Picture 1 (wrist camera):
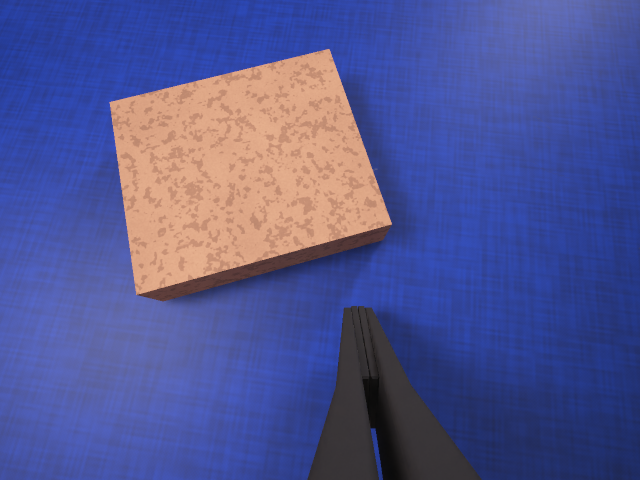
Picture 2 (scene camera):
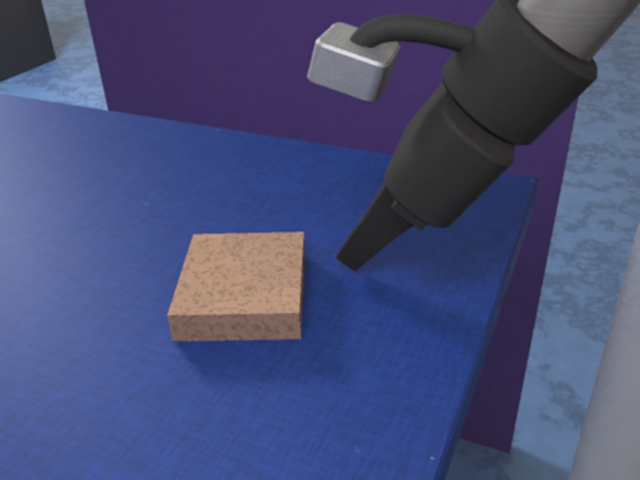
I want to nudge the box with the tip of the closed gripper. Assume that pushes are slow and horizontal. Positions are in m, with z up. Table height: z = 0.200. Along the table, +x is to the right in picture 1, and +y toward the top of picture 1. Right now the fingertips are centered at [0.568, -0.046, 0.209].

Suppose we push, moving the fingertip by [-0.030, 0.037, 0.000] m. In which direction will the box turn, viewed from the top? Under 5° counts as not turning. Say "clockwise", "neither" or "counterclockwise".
neither

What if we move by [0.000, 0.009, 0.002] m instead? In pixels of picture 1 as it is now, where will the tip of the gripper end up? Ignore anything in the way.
[356, 301]

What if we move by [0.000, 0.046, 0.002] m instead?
[354, 203]
